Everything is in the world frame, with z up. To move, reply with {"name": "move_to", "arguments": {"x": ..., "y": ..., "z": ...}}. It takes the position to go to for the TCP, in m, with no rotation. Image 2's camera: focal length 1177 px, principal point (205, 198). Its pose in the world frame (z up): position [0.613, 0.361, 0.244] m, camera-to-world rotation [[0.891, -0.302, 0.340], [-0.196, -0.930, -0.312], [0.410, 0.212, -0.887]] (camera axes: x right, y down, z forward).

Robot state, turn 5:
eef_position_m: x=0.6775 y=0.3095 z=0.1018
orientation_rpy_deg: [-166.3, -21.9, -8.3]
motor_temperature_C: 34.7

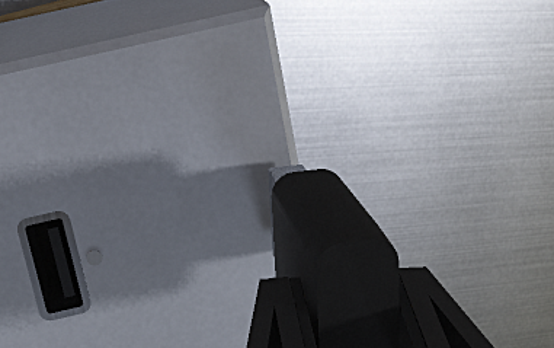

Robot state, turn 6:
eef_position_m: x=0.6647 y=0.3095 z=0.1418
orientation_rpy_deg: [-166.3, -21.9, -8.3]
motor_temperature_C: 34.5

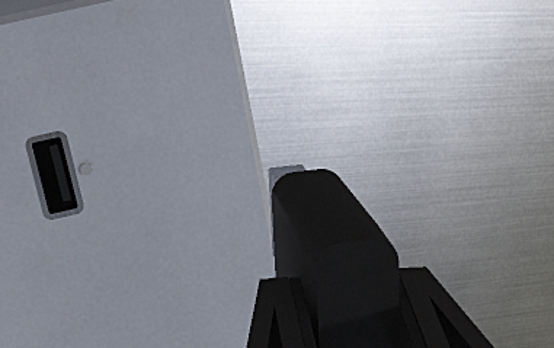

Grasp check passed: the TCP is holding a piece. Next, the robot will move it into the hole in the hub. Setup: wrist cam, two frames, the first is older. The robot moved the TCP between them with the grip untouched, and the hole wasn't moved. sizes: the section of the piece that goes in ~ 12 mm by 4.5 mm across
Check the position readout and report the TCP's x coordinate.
0.6647 m

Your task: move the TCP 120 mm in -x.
{"name": "move_to", "arguments": {"x": 0.5447, "y": 0.3095, "z": 0.1418}}
